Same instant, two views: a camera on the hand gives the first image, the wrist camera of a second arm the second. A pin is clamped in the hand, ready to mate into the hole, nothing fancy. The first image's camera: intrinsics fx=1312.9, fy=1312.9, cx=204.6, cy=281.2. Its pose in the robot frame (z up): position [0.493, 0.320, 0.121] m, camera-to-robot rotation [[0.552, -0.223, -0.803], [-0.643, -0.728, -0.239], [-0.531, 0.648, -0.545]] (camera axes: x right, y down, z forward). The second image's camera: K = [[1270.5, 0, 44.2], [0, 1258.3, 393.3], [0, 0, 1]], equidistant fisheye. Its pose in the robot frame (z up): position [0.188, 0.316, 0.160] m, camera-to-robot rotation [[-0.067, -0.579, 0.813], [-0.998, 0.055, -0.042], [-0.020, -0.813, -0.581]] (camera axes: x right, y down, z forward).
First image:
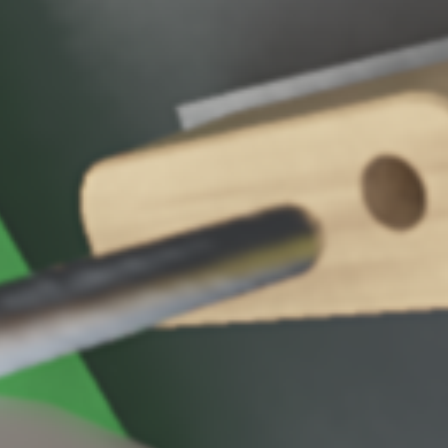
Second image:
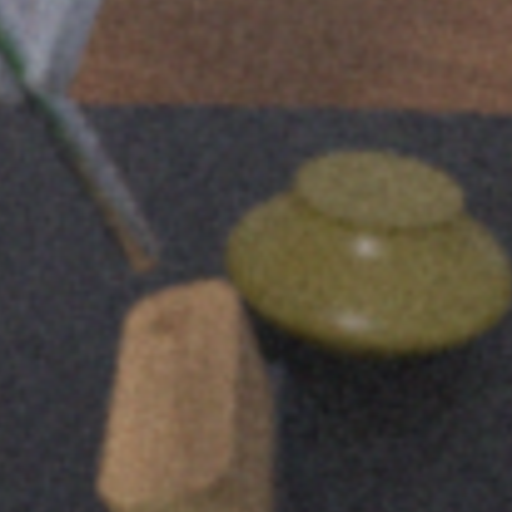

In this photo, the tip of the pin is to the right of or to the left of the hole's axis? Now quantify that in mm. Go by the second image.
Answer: 0.1 mm left

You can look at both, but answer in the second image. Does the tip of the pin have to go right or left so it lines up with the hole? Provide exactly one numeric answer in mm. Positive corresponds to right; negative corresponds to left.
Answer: 0.1

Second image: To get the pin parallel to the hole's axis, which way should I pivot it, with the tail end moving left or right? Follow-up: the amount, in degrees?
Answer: 8 degrees right

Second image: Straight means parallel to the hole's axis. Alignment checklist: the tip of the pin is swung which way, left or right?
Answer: right

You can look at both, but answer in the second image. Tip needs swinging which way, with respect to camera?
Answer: Toward the camera.

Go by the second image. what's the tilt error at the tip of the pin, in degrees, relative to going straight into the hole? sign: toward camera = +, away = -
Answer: -6°
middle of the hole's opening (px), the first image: [393, 193]
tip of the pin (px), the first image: [315, 231]
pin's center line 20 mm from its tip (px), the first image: [151, 282]
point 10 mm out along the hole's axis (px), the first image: [335, 222]
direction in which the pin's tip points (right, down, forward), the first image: [0.79, -0.25, 0.56]
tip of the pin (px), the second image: [147, 266]
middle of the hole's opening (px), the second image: [170, 321]
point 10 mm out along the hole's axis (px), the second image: [153, 278]
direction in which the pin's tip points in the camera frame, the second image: [0.48, 0.67, 0.57]
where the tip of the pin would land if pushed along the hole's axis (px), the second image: [169, 321]
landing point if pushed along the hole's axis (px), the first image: [392, 192]
